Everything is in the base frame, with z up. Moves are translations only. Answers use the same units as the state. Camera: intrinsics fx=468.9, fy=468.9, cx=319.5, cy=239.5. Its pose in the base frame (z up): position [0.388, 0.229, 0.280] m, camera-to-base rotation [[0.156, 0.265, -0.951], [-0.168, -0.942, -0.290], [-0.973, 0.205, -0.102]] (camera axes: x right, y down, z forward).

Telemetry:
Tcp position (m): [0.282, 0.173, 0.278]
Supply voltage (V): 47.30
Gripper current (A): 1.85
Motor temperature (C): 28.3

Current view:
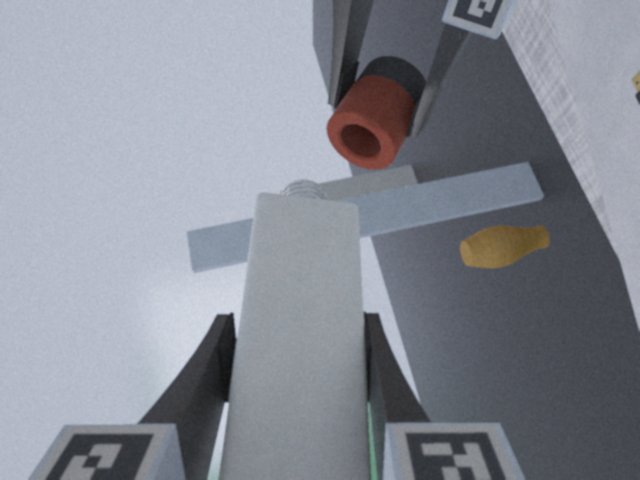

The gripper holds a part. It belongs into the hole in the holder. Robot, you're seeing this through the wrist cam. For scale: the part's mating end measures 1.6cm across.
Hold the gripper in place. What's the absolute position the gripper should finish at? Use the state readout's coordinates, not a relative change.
[0.282, 0.173, 0.278]
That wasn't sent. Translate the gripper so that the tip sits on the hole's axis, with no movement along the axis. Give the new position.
[0.282, 0.168, 0.274]
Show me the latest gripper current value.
1.85 A
